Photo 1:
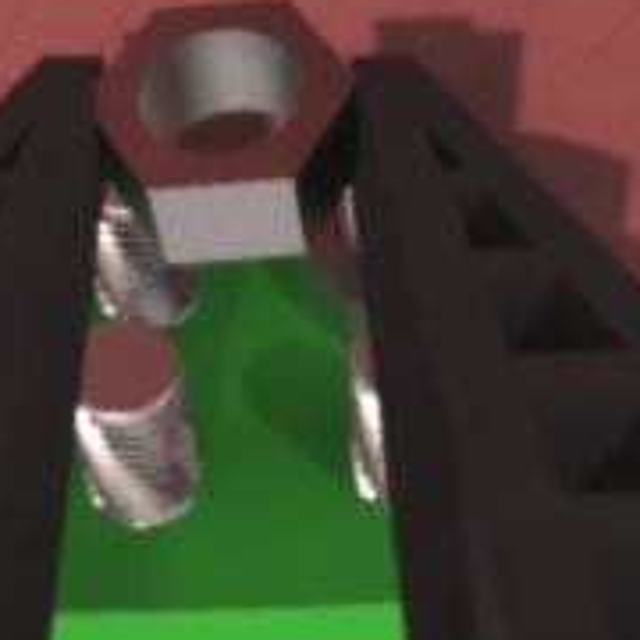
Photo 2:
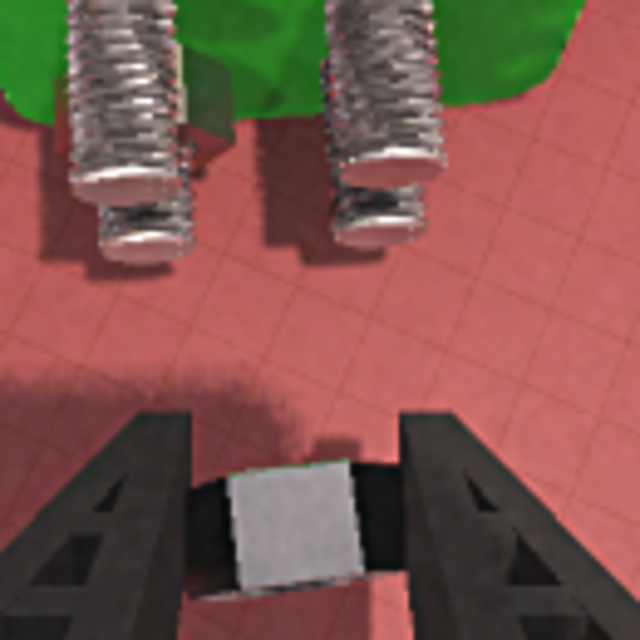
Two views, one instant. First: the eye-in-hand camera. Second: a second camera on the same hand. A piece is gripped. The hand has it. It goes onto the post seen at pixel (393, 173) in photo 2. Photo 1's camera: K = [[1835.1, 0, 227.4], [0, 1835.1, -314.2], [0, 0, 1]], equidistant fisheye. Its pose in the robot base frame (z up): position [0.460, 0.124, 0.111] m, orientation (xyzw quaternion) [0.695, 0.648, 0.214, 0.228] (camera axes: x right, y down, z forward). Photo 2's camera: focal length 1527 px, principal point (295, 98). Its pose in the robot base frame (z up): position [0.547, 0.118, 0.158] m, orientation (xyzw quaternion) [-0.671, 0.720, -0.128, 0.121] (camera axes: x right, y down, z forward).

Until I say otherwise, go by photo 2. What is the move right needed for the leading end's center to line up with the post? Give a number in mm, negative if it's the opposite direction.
+10.9
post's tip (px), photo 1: (120, 367)
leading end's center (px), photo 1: (236, 168)
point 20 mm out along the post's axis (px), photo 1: (89, 220)
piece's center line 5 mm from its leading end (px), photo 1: (226, 123)
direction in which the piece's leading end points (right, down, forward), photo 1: [0.13, 0.80, 0.59]
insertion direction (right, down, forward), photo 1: [0.07, 0.80, 0.59]
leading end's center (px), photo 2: (288, 477)
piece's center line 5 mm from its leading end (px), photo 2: (296, 541)
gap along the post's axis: 25.1 mm
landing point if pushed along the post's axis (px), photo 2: (268, 182)
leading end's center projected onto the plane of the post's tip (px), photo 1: (256, 360)
